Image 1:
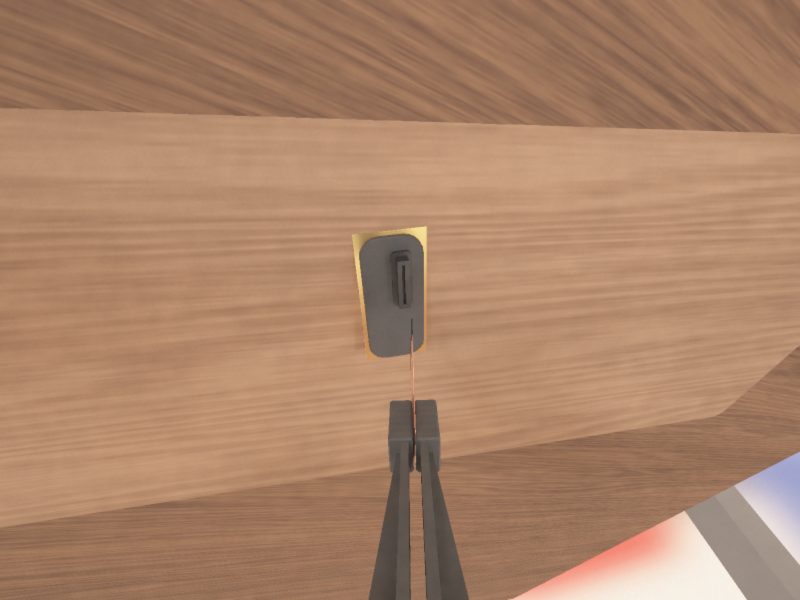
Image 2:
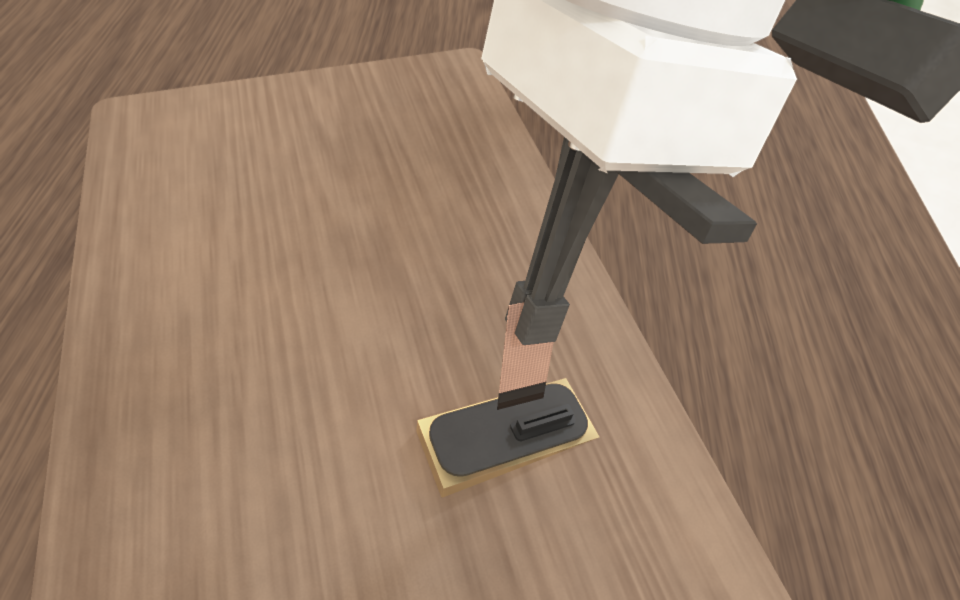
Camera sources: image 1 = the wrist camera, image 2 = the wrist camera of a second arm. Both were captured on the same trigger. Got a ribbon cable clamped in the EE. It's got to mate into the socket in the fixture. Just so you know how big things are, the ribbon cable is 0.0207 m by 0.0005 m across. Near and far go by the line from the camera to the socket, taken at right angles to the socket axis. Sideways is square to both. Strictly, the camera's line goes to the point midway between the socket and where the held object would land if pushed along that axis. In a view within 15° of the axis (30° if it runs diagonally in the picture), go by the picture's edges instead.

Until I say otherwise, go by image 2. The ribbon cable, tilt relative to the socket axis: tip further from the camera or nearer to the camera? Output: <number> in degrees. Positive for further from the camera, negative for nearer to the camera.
-7

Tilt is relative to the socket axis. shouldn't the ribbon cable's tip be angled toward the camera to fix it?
no

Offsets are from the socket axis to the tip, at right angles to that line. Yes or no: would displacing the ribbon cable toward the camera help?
No

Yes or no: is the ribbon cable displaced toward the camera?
Yes

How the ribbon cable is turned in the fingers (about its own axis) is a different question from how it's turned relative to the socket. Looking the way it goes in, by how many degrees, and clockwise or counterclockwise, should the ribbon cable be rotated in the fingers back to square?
It should be rotated 2° counterclockwise back to square.

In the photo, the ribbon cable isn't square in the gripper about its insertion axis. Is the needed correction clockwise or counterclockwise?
Counterclockwise
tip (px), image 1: [411, 337]
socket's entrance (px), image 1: [404, 285]
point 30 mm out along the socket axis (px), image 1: [418, 326]
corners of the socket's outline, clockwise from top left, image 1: [402, 265], [404, 265], [406, 304], [403, 305]
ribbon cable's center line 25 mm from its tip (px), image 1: [412, 380]
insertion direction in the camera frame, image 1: [-0.18, -0.54, 0.82]
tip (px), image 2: [520, 403]
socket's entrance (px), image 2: [546, 416]
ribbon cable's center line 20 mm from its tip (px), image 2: [525, 369]
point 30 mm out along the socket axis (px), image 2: [562, 378]
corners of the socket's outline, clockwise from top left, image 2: [523, 421], [566, 408], [567, 411], [524, 424]
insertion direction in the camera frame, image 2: [-0.14, 0.65, 0.75]
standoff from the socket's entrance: 1.7 cm
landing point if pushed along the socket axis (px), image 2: [512, 425]
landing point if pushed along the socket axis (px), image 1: [404, 313]
